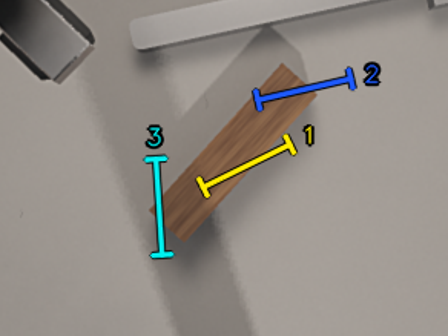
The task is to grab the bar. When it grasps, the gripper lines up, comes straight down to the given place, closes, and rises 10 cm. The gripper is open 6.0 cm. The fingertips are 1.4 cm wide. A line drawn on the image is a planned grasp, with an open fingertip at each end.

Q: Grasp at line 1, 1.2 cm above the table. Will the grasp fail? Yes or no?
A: Yes
